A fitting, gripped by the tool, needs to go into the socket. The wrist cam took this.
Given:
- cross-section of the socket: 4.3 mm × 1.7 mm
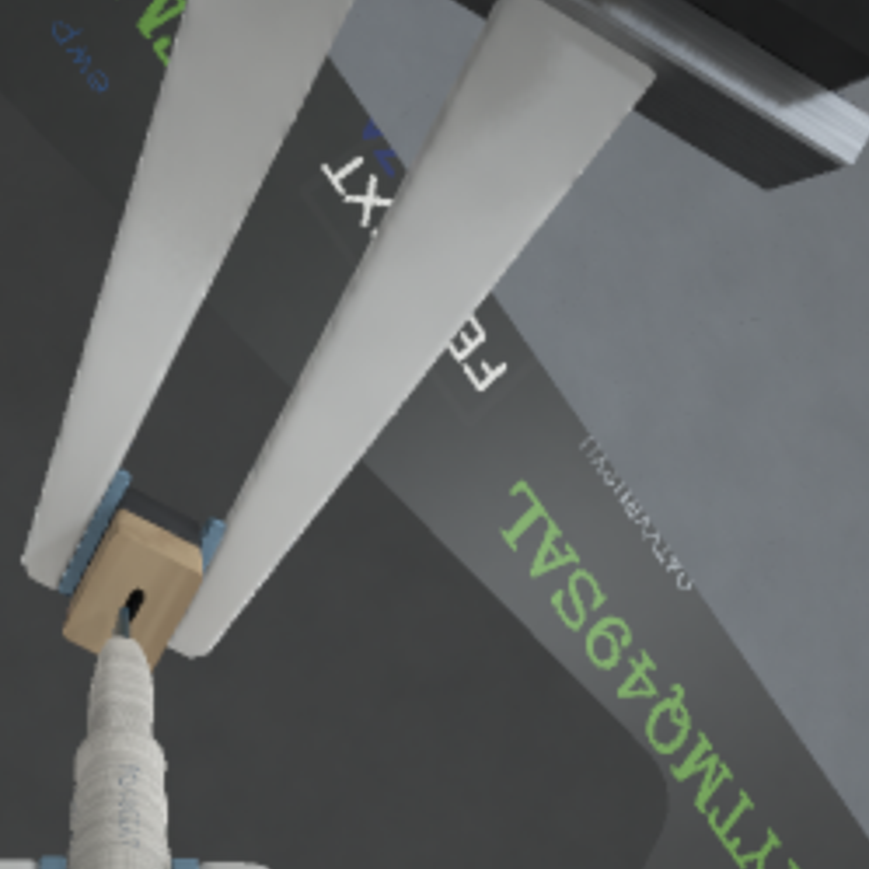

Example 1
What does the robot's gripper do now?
Swing the fitting's tail end 2° left, pivoting on its tip. Roll it 14° clockwise, as seen from its tail end. Move the fitting 1 mm right and 1 mm to the near side. Then guide it straight in.

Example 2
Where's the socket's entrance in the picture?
(132, 606)

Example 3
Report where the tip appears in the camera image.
(121, 622)

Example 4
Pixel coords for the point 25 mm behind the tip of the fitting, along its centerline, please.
(120, 718)

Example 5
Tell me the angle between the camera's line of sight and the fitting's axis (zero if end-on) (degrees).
20

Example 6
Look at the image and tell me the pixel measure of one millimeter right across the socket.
9.2

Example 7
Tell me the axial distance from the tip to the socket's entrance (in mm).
3

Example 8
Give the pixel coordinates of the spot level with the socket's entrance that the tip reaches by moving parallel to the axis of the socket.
(122, 615)

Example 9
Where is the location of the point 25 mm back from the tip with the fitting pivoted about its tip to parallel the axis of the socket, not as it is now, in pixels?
(109, 712)

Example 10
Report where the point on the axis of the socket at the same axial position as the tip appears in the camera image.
(131, 613)
